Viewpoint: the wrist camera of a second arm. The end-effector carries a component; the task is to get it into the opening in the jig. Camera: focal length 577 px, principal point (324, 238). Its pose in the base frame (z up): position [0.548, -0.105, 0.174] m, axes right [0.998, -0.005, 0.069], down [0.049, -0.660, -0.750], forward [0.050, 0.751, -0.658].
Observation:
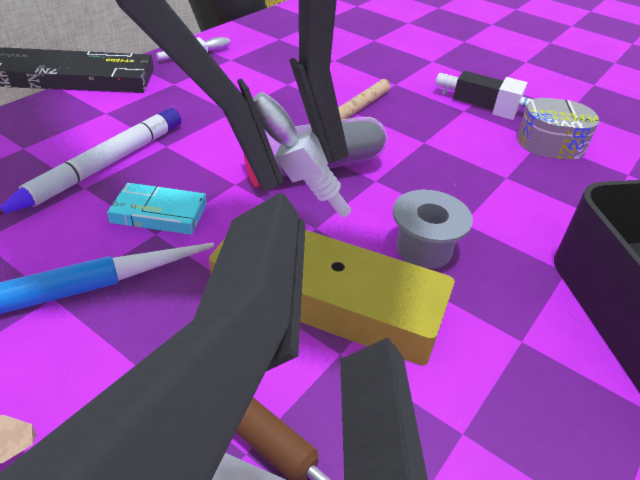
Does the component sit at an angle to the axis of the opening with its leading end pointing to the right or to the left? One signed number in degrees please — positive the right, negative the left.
36

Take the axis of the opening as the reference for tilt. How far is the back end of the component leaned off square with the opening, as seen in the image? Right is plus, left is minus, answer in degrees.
-36°

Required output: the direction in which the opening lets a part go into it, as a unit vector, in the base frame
[0.00, 0.00, -1.00]

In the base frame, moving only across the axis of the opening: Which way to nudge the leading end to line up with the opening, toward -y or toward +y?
+y

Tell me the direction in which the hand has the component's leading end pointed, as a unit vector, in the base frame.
[0.59, -0.02, -0.81]

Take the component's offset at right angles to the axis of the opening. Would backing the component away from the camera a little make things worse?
No
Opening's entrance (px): (338, 266)
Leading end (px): (345, 212)
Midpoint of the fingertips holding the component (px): (302, 167)
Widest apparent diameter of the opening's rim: 12 px
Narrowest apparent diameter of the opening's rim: 9 px
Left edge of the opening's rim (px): (331, 265)
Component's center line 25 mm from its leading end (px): (307, 162)
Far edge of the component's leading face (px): (345, 208)
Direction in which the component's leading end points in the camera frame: [0.53, 0.65, 0.55]
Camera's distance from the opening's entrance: 22.8 cm
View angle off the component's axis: 58°
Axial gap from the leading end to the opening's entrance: 28.4 mm
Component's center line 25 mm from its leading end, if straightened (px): (352, 154)
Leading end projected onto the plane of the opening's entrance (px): (338, 268)
